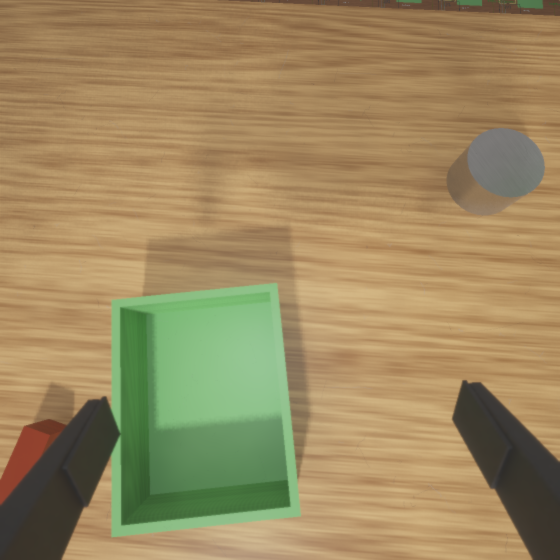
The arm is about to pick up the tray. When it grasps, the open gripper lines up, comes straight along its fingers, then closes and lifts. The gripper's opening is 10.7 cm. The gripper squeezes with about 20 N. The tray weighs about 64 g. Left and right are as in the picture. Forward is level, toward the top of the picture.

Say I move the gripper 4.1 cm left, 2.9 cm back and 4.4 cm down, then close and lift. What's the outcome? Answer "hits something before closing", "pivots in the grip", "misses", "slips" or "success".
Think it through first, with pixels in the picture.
Open fingertips: (60, 469) and (315, 457)
Their height above the table: 4.4 cm
Way in: clear.
Between the pads: nothing. They close 0.4 cm short of it.
Answer: misses
